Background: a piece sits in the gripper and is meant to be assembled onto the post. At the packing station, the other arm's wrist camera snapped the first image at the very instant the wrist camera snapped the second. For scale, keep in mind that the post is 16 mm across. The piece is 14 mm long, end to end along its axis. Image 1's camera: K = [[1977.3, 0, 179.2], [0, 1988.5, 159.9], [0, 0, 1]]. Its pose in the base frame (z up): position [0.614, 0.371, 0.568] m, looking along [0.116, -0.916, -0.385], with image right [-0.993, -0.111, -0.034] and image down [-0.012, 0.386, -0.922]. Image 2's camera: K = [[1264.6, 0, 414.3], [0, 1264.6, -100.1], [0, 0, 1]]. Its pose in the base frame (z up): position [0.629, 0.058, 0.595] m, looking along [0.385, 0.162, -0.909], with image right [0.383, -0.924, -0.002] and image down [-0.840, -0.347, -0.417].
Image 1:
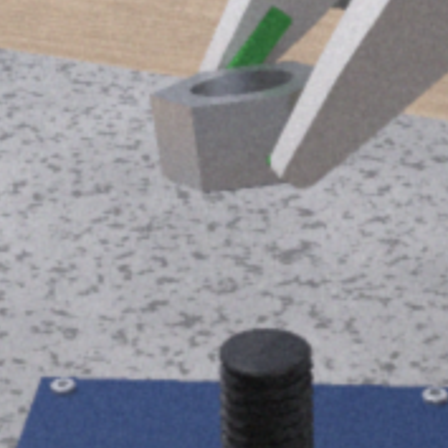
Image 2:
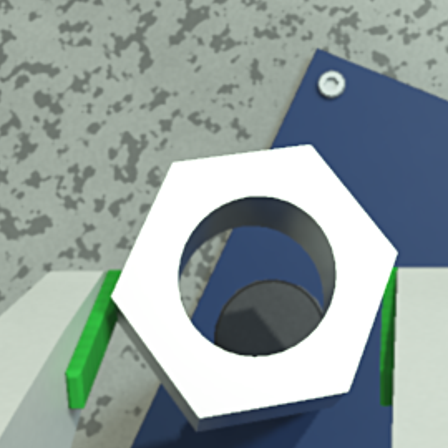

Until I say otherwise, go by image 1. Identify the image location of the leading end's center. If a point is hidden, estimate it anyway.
(254, 166)
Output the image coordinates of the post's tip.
(265, 348)
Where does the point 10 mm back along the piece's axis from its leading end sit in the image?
(245, 105)
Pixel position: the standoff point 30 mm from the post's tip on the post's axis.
(262, 179)
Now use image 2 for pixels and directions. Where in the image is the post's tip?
(269, 337)
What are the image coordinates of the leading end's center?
(250, 299)
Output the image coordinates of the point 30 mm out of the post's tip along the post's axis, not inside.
(241, 310)
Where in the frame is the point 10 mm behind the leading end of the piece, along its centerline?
(255, 281)
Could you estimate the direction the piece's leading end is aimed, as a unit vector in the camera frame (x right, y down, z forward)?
[-0.17, 0.47, 0.87]
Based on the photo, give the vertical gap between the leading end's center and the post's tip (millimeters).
32
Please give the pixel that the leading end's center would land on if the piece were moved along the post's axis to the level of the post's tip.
(278, 330)
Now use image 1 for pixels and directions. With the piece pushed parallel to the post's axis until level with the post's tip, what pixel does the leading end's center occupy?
(257, 346)
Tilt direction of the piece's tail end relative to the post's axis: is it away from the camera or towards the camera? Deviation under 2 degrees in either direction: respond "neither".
away
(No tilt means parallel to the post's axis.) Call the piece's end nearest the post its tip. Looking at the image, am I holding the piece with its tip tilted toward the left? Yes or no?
No
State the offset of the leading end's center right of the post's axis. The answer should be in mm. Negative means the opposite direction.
-1
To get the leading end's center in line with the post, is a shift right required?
yes
